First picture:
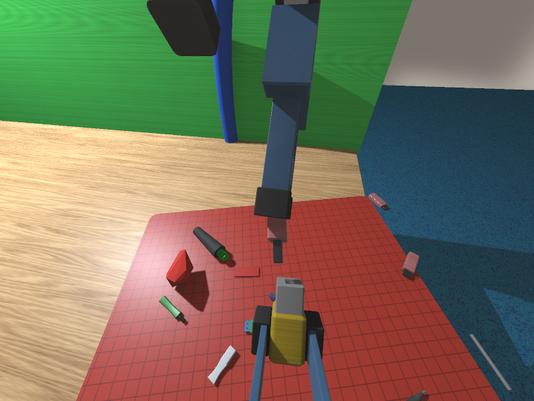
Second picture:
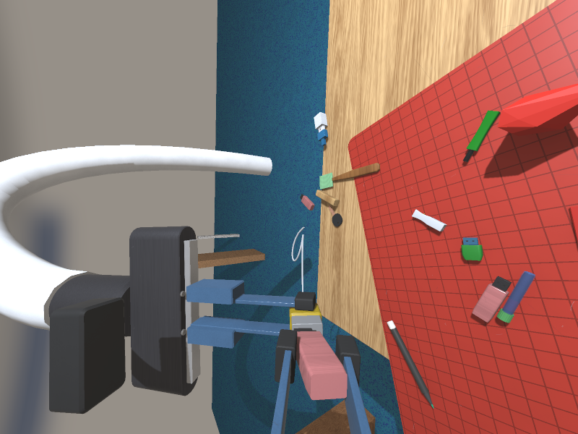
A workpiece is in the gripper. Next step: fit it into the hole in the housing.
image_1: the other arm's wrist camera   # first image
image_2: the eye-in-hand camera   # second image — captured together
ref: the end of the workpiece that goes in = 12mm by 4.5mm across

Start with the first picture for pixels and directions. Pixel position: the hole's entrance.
(289, 281)
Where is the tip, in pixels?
(278, 263)
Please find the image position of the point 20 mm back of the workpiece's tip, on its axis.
(277, 227)
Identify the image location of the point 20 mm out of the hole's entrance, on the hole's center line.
(291, 244)
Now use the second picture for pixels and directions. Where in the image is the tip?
(302, 331)
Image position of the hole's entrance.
(307, 334)
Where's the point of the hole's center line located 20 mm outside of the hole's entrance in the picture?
(310, 351)
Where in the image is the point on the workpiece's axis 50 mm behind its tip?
(326, 381)
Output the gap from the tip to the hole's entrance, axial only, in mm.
9.8 mm
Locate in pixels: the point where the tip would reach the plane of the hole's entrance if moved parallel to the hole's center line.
(301, 324)
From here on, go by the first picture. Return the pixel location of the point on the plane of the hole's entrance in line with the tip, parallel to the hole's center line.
(277, 281)
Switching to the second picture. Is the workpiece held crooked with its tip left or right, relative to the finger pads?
Left
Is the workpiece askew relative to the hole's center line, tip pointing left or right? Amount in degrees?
Left, 8.8 degrees
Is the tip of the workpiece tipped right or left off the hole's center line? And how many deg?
Left, 8.8 degrees
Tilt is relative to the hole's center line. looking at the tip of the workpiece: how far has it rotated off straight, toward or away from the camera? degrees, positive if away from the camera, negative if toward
+3.9°
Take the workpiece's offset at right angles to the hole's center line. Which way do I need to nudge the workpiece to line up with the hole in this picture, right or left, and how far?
Right, 3.1 mm
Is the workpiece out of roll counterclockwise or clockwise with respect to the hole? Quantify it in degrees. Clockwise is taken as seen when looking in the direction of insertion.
Clockwise, 4.3 degrees
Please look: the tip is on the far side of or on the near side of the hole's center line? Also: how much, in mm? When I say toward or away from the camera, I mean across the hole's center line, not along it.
Near side, 7.3 mm
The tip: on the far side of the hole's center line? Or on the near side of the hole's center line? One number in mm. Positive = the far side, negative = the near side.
-7.3
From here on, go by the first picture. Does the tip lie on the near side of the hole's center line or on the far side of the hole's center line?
Near side
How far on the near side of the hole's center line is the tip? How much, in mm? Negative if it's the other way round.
4.2
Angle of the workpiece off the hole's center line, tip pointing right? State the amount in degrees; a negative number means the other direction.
5.1
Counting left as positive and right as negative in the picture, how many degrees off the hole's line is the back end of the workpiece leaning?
5.1°
